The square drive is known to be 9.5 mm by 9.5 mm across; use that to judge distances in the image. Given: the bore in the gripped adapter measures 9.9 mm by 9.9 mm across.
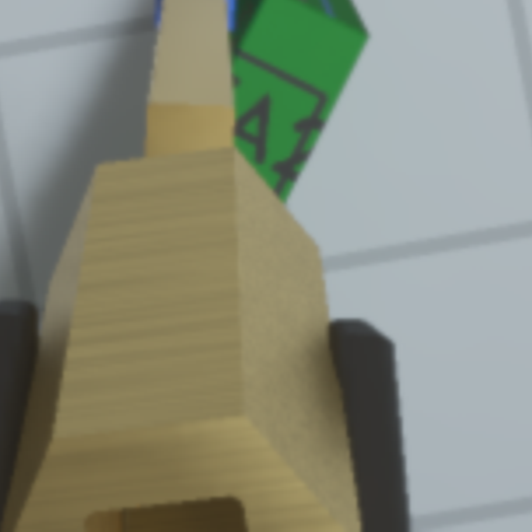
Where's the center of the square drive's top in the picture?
[189, 147]
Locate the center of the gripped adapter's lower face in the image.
[184, 262]
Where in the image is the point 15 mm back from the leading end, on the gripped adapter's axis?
[180, 375]
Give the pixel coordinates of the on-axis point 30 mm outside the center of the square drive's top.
[184, 258]
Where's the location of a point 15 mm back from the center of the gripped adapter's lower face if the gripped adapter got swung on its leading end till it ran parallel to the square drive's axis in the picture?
[181, 344]
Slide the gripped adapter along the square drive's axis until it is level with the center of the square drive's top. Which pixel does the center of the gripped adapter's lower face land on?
[189, 146]
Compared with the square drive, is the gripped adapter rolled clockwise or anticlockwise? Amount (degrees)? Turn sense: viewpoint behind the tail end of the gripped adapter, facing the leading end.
11 degrees anticlockwise
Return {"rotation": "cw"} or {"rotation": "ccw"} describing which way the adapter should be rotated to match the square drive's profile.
{"rotation": "cw"}
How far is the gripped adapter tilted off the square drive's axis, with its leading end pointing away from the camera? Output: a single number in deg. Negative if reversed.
-9
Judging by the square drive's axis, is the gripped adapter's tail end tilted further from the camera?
yes
